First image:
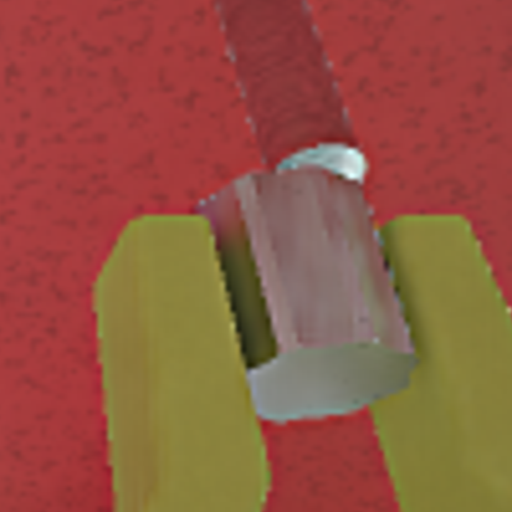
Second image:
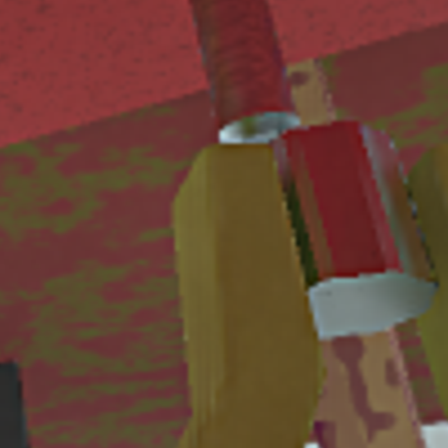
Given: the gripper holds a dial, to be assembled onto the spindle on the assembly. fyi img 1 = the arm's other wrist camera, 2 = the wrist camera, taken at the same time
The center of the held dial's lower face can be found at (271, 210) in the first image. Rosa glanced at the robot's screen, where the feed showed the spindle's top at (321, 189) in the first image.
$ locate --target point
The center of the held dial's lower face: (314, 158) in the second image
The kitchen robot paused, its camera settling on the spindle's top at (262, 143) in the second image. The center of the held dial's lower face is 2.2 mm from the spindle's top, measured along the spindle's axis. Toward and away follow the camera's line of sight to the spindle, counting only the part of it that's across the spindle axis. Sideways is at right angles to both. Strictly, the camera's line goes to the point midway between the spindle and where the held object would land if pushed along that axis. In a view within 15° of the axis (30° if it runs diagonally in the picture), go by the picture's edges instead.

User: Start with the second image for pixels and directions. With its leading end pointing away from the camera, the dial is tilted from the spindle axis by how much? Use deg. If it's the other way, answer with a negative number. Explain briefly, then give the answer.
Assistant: Leading end at (314, 158)
10 mm back along its center line: (337, 244)
If it were straight, that would be at (337, 249)
The difference has a component of 4.0 px towards the camera
At about 3.16 px/mm, that's 4.0 / 3.16 = 1.3 mm
Its tail end leans asin(1.3 / 10) = 7° that way, so its leading end points away from the camera
Answer: +7
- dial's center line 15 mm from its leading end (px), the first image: (314, 364)
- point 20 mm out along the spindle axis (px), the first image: (384, 381)
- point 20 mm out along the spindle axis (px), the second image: (307, 328)
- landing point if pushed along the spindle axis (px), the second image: (309, 138)
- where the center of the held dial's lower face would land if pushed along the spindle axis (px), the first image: (265, 191)
